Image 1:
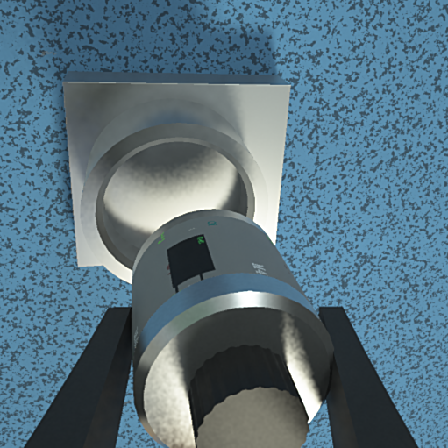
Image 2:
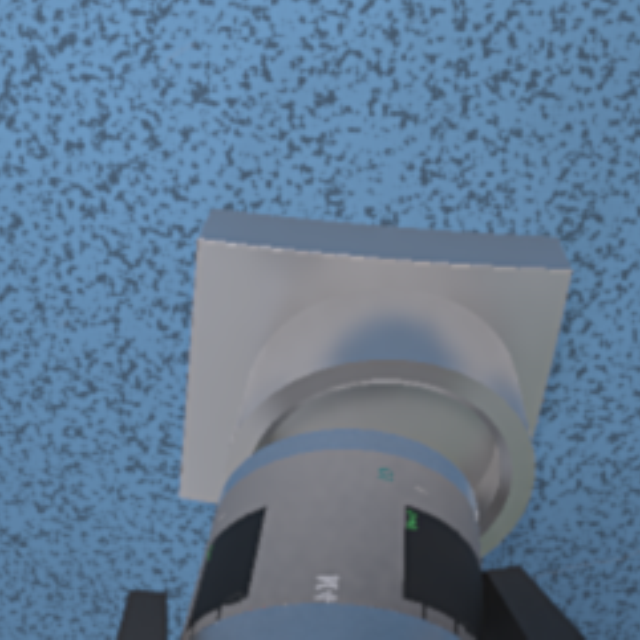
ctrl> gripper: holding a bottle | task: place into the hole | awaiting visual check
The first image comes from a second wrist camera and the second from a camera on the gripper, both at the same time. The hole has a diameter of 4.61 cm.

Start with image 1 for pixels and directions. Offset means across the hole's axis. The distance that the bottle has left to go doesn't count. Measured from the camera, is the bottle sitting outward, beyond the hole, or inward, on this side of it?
Outward
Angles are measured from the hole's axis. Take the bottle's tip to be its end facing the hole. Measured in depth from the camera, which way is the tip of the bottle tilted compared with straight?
Away from the camera
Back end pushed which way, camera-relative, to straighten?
Away from the camera.
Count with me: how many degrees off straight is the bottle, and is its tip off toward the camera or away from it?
4 degrees, away from the camera.
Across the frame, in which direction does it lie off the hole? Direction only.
right
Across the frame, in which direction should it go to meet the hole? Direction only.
left
